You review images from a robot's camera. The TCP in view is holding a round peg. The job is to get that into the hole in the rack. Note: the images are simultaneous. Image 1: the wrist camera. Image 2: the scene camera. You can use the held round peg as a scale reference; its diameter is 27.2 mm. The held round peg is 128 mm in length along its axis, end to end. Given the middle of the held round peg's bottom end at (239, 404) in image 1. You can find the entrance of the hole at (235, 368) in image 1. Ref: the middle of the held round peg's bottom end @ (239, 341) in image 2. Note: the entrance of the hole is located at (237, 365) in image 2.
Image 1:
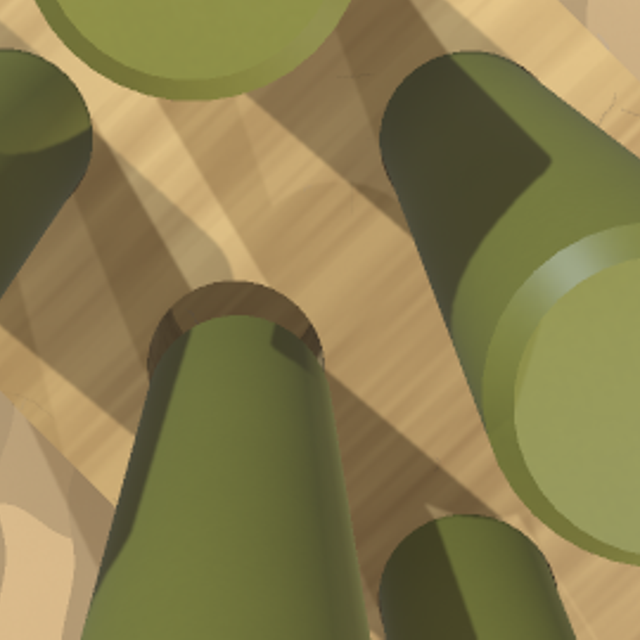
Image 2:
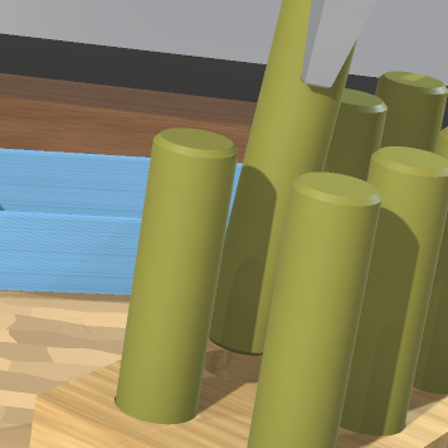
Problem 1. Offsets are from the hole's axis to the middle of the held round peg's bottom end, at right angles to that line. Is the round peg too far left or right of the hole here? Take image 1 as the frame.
right
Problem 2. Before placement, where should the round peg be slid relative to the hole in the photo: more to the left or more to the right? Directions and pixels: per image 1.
It should be slid more to the left.
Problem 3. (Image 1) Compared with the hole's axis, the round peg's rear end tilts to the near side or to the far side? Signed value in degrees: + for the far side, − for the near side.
-4
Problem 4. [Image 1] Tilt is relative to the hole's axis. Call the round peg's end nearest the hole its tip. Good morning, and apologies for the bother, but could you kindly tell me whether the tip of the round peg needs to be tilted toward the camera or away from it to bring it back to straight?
Toward
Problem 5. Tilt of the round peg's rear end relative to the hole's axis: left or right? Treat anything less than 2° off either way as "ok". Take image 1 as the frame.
ok
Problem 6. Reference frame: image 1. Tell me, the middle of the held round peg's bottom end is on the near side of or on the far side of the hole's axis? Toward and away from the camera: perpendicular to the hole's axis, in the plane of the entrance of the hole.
far side
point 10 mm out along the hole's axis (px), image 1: (233, 395)
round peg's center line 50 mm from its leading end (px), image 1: (230, 577)
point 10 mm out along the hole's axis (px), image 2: (242, 339)
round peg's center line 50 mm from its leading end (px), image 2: (272, 208)
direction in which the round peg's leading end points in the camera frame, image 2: [-0.21, 0.94, 0.28]
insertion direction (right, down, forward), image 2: [-0.13, 0.95, 0.28]
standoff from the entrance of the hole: 0.0099 m
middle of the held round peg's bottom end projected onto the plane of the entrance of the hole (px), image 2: (234, 366)
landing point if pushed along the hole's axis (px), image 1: (241, 376)
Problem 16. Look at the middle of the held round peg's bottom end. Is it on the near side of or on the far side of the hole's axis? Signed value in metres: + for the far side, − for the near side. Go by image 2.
-0.0012
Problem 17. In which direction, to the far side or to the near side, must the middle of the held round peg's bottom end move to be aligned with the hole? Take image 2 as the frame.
far side
